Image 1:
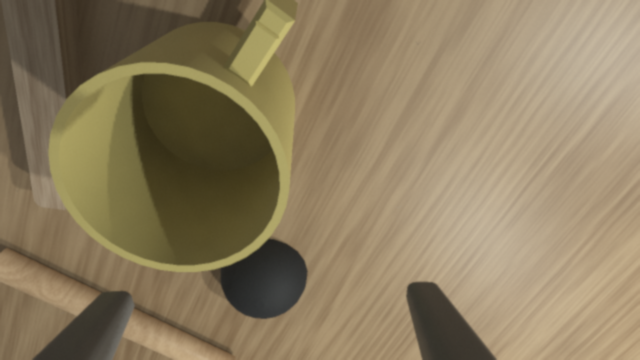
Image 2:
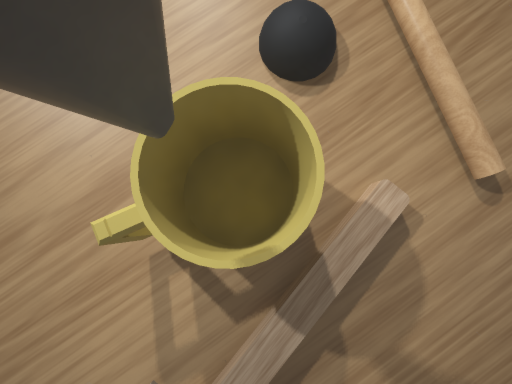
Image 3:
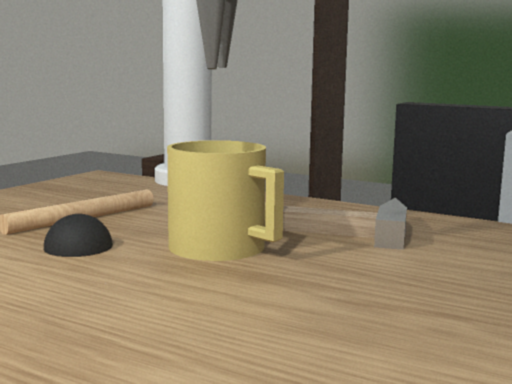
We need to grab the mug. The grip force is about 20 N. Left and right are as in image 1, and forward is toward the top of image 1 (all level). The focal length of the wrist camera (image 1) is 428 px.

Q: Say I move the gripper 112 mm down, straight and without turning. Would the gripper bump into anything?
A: No

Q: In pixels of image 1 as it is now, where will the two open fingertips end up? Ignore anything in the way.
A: (221, 123) and (355, 120)
